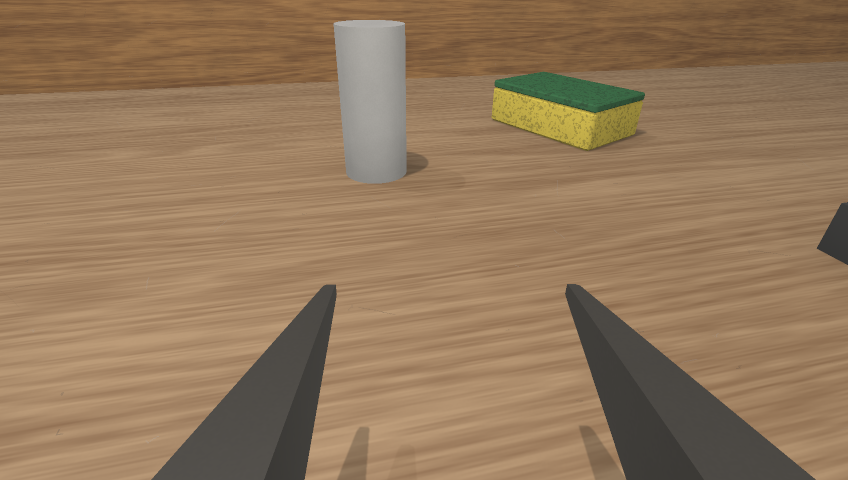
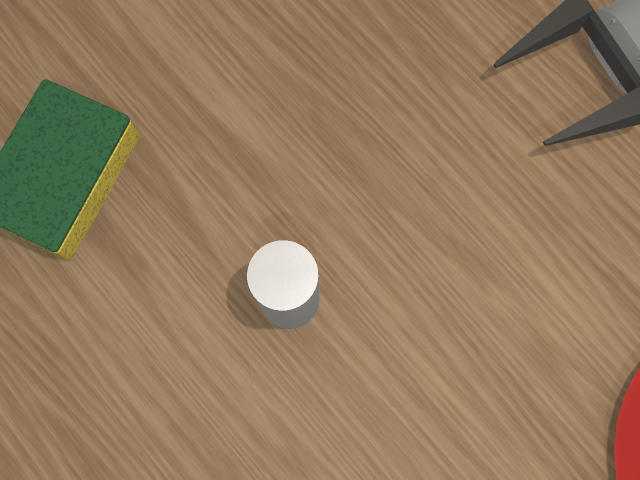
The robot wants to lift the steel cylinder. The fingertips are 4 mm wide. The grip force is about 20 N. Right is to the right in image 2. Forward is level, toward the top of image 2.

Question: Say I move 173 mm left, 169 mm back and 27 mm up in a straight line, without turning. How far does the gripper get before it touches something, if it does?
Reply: About 197 mm
